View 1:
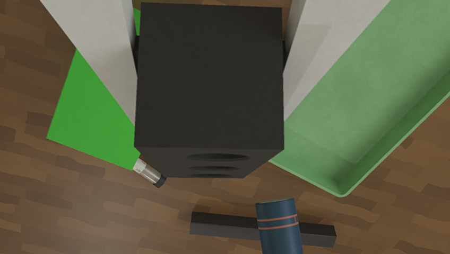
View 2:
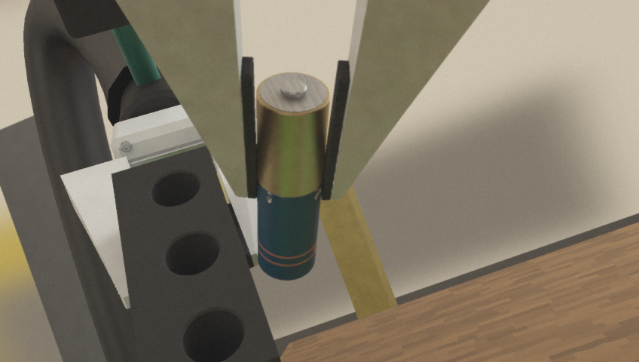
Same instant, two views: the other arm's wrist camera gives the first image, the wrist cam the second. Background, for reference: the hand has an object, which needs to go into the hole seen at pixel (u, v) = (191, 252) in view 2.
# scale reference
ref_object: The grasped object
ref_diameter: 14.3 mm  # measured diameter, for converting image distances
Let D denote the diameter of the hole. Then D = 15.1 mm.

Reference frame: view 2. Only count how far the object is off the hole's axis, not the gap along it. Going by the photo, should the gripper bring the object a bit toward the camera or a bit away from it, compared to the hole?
A bit away from the camera, 20.0 mm.

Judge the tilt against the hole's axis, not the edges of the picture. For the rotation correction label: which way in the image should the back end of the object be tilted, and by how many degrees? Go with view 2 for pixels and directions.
Left, 9°

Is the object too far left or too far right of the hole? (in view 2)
right

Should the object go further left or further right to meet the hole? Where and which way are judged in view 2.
left

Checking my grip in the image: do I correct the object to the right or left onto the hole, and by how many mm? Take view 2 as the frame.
Left, 22.9 mm
